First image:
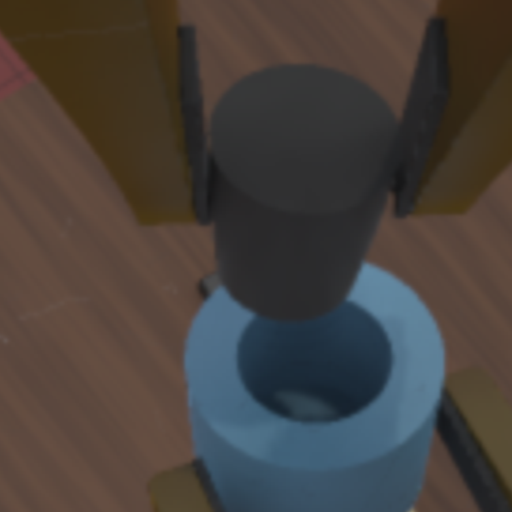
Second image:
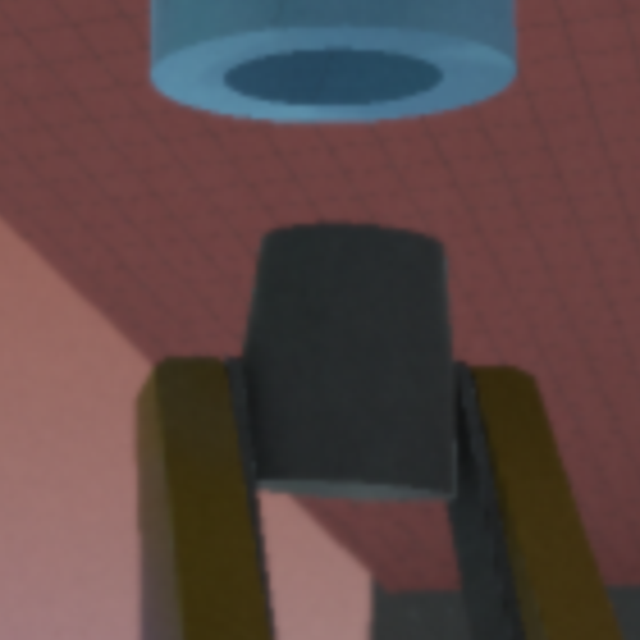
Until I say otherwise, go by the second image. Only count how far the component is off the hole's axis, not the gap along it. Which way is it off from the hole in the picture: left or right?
Right
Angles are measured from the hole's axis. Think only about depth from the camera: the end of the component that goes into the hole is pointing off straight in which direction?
Away from the camera
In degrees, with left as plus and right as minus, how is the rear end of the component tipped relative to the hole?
+4°
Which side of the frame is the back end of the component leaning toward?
Left
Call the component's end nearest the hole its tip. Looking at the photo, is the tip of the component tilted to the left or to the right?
To the right.
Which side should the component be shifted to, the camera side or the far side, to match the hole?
The camera side, 5.2 mm.
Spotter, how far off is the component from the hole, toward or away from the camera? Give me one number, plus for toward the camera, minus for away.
-5.2 mm
